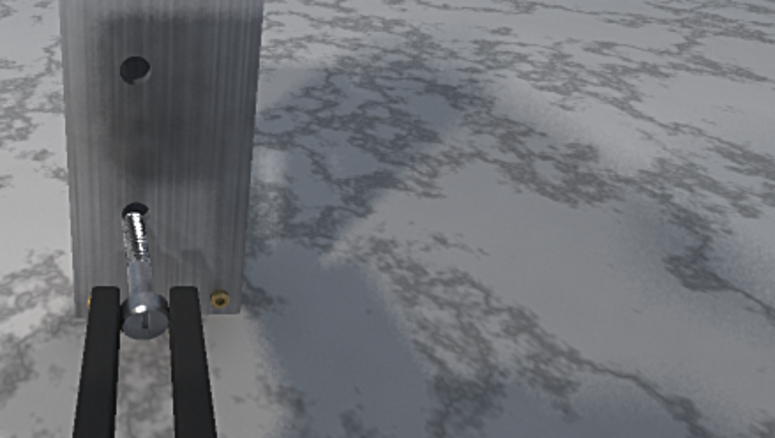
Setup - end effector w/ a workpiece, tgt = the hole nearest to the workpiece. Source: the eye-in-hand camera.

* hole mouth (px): (136, 214)
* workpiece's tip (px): (132, 220)
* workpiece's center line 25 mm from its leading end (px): (145, 321)
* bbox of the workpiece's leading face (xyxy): [122, 212, 143, 228]
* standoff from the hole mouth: 1.6 mm
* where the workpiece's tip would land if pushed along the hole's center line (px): (132, 215)
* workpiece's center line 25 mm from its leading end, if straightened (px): (135, 309)

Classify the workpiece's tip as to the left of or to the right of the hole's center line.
left

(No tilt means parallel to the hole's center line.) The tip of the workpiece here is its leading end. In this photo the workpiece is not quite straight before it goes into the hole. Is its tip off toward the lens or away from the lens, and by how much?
Toward the lens, 8°

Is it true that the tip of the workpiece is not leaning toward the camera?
No

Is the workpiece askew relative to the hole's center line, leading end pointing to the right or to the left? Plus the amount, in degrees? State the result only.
left, 4°

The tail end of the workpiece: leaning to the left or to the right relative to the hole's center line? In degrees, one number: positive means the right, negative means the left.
4
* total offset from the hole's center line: 0.9 mm
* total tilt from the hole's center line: 9°
